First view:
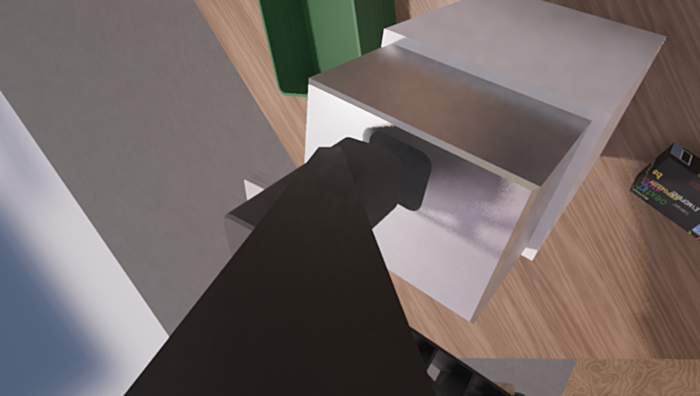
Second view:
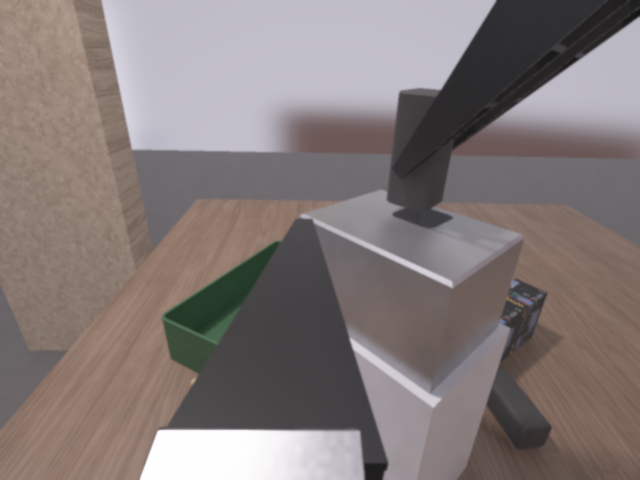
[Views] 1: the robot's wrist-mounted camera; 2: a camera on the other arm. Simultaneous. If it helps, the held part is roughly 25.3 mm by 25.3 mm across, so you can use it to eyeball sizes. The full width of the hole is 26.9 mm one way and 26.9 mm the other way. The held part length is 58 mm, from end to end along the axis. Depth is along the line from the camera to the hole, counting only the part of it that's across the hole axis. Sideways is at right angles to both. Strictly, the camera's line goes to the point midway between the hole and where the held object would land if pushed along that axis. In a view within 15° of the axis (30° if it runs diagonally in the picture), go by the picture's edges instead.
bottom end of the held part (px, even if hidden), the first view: (370, 172)
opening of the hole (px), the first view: (395, 172)
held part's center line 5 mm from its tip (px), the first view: (362, 178)
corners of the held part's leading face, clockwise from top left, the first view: (344, 135), (399, 153), (396, 208), (346, 188)
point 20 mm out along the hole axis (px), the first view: (363, 196)
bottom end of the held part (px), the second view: (414, 201)
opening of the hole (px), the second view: (422, 215)
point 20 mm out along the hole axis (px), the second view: (427, 181)
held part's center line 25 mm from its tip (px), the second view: (420, 157)
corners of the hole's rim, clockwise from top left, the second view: (388, 214), (416, 203), (456, 217), (430, 229)
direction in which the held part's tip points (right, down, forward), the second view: [-0.02, 0.88, 0.47]
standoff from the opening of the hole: 7 mm
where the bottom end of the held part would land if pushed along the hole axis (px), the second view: (412, 212)
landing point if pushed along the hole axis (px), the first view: (381, 164)

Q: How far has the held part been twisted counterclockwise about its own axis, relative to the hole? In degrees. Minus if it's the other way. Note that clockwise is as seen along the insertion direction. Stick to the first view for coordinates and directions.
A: 8.5

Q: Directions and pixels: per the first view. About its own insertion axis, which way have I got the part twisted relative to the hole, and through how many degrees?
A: Counterclockwise, through 8.5 degrees.

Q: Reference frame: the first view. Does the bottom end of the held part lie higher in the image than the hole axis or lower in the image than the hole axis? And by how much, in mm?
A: 5 mm higher

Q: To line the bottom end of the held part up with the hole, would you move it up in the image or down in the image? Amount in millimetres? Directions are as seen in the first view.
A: 5 mm down

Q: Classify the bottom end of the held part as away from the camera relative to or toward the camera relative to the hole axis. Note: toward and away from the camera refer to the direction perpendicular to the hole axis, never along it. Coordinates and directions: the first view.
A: away

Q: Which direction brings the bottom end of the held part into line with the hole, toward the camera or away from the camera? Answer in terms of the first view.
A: toward

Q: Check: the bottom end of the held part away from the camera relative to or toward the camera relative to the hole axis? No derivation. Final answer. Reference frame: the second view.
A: away

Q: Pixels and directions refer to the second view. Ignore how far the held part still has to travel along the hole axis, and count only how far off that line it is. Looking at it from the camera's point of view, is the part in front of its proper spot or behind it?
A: behind
